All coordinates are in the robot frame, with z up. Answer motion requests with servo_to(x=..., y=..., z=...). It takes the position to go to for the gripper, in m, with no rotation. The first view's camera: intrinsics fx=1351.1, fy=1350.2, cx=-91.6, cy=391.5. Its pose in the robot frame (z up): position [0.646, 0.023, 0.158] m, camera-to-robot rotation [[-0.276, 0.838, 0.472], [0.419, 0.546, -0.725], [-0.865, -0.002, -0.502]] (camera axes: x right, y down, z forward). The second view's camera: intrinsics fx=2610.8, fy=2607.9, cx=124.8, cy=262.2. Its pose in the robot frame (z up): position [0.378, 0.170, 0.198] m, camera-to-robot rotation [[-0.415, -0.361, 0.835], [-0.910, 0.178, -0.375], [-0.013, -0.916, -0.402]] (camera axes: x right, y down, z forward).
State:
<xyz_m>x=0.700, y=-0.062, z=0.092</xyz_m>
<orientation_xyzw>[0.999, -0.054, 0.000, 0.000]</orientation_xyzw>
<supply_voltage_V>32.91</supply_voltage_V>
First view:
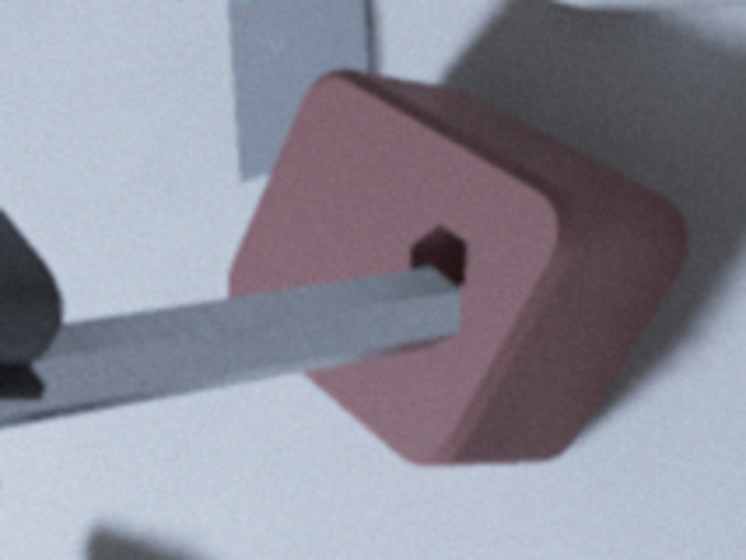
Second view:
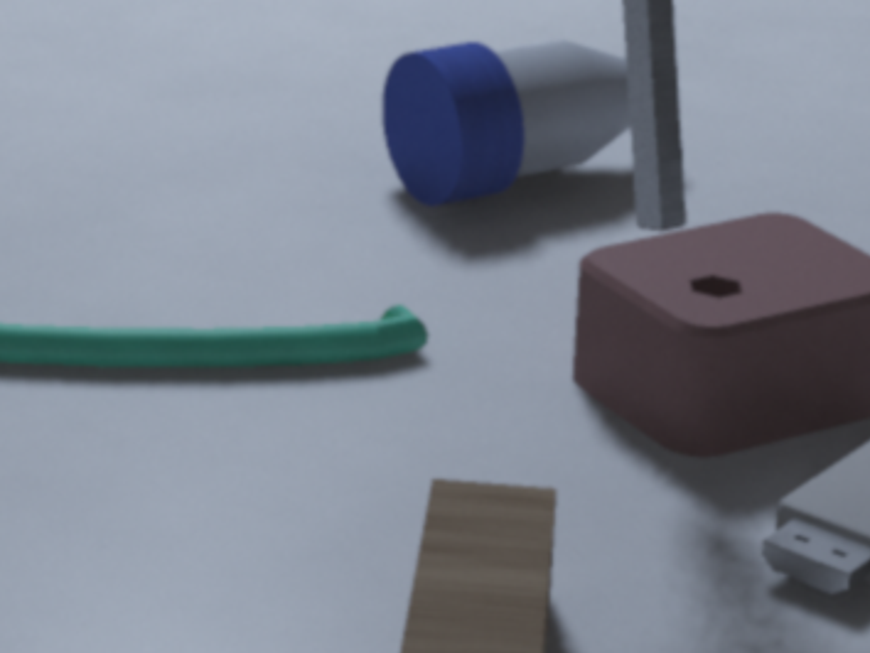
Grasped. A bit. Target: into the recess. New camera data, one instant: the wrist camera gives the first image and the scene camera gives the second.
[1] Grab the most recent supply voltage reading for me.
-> 32.91 V

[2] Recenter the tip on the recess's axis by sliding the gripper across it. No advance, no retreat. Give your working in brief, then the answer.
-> Now at x=0.700, y=-0.062, z=0.092
Move by x=0.000, y=-0.012, z=0.000
x: 0.700 + 0.000 = 0.700
y: -0.062 - 0.012 = -0.074
z: 0.092 + 0.000 = 0.092
Answer: servo_to(x=0.700, y=-0.074, z=0.092)
